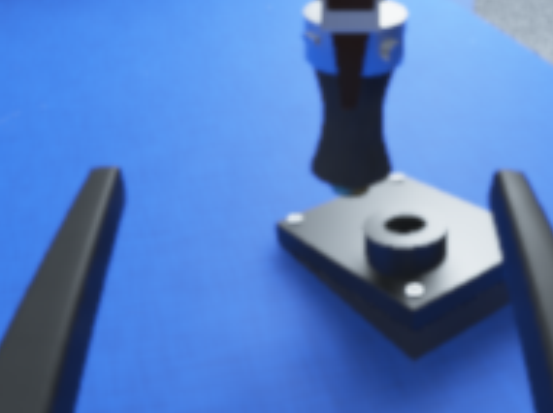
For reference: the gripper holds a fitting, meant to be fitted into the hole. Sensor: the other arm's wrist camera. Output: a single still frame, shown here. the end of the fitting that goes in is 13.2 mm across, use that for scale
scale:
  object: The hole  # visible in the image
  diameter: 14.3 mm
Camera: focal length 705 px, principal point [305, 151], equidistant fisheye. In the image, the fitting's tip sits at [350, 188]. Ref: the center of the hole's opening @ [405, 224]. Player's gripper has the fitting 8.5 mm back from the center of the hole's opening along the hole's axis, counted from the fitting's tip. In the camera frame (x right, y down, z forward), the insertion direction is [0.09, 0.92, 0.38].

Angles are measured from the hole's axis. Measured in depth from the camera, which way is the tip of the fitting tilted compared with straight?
Away from the camera
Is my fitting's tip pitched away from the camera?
Yes.
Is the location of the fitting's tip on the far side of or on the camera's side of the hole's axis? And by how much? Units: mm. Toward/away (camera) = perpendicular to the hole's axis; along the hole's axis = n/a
Far side, 10.8 mm
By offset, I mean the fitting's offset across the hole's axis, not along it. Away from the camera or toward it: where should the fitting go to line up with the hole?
Toward it
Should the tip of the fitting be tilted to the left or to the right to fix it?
The tip should be tilted to the right.
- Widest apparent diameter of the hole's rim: 45 px
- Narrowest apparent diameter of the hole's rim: 21 px
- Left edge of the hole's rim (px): [382, 225]
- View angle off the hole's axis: 62°
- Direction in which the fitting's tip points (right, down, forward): [0.01, 0.88, 0.48]
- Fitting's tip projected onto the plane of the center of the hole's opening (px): [352, 211]
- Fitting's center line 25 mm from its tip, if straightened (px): [345, 115]
